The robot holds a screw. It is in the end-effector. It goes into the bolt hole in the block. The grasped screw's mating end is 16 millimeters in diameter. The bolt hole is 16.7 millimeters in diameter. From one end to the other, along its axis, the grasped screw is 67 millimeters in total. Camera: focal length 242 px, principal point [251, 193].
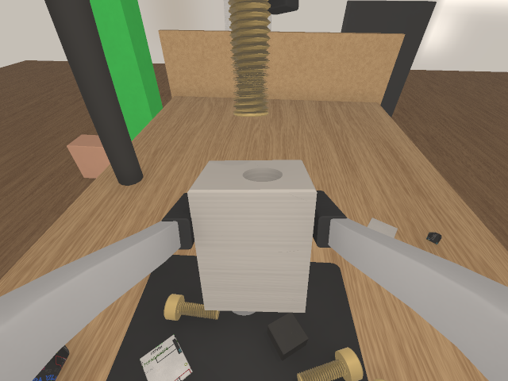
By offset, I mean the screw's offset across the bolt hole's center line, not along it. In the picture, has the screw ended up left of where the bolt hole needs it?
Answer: Yes

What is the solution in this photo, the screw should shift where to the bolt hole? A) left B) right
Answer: B

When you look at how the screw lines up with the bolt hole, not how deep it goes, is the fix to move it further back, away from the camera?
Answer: No
